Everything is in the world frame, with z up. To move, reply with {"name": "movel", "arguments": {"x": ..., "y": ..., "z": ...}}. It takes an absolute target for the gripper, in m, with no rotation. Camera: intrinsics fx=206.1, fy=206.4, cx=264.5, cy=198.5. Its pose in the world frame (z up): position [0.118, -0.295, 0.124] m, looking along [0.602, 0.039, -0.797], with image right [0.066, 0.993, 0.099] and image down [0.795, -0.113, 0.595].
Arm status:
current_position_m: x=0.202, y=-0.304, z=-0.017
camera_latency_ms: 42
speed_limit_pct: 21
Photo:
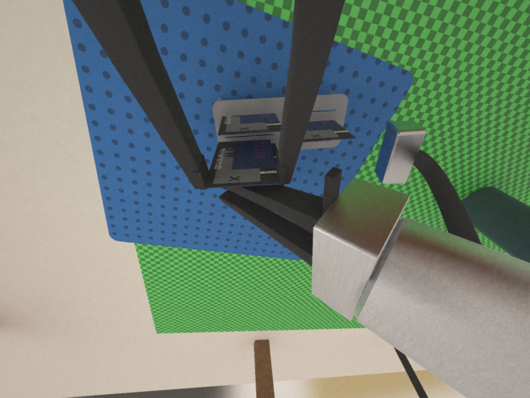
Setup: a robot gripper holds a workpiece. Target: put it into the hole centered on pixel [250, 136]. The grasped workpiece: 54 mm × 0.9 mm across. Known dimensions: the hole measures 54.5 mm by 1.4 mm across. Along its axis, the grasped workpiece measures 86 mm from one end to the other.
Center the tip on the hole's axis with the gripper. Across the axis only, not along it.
{"name": "movel", "arguments": {"x": 0.200, "y": -0.297, "z": -0.017}}
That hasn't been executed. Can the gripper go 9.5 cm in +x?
{"name": "movel", "arguments": {"x": 0.297, "y": -0.304, "z": -0.017}}
